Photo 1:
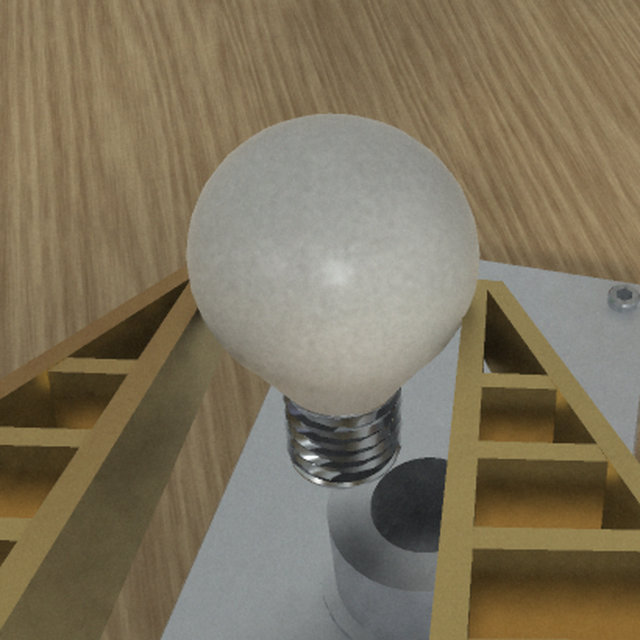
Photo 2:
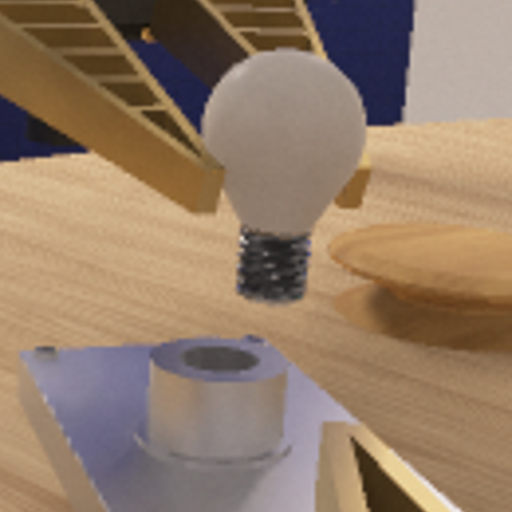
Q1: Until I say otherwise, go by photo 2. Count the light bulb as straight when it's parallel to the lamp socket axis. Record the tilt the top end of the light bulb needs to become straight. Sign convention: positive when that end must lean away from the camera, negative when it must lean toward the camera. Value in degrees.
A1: 4.1°

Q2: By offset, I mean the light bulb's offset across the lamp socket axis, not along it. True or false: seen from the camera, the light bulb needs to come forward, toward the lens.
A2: True

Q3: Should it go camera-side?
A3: Yes.

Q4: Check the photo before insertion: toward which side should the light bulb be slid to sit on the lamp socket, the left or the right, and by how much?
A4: The left, 8.7 mm

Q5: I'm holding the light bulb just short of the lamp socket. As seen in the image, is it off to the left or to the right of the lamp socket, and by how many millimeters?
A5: To the right, 8.7 mm

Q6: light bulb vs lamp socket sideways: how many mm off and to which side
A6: 8.7 mm, right
